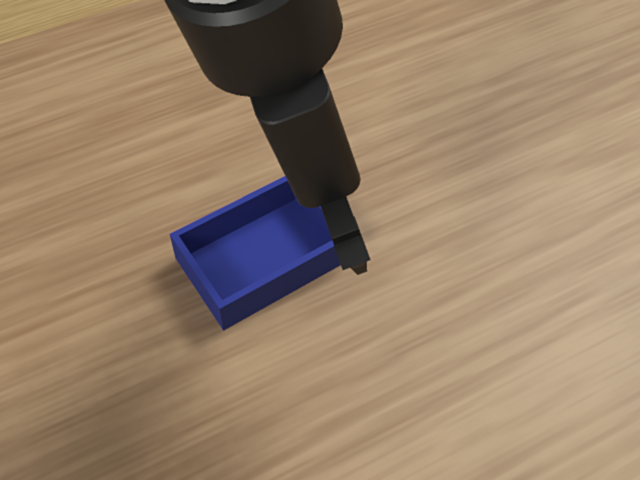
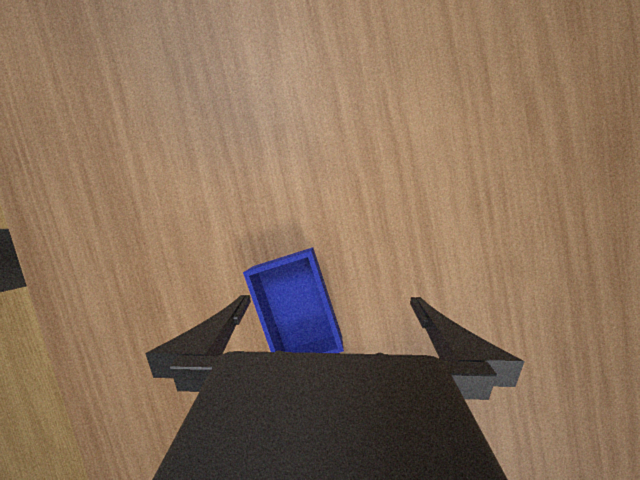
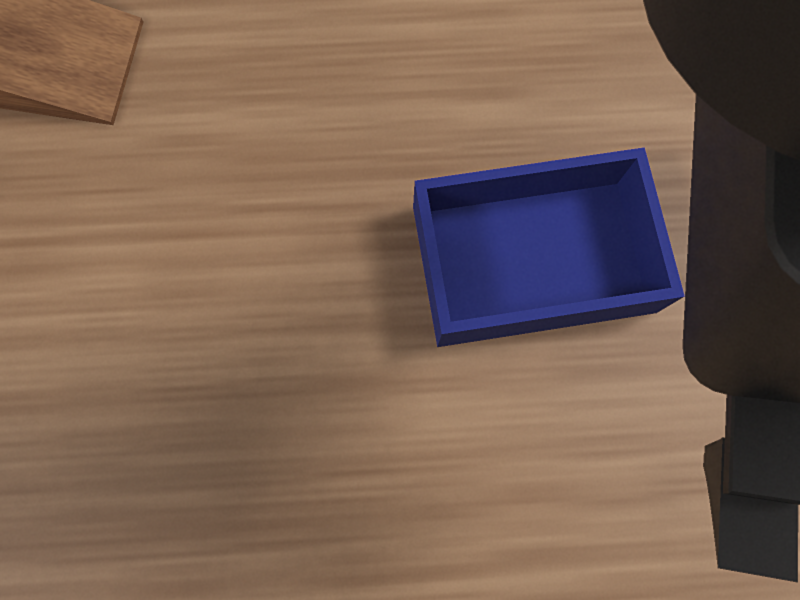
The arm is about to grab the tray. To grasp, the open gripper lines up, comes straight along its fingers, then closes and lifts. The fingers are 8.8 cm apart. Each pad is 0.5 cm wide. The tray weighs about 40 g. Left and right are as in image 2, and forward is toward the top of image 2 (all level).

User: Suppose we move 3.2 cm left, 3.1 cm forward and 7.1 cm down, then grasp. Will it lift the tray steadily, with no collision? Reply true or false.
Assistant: false
